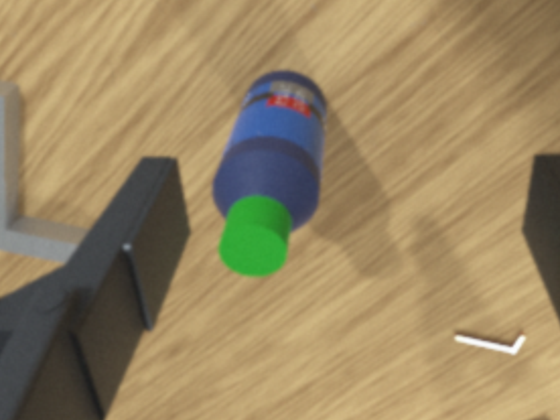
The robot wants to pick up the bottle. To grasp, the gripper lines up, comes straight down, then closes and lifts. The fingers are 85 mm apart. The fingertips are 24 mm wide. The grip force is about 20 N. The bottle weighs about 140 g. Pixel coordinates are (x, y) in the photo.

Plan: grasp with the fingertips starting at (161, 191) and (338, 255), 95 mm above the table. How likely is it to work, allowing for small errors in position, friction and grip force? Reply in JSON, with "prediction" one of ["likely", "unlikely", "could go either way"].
{"prediction": "likely"}
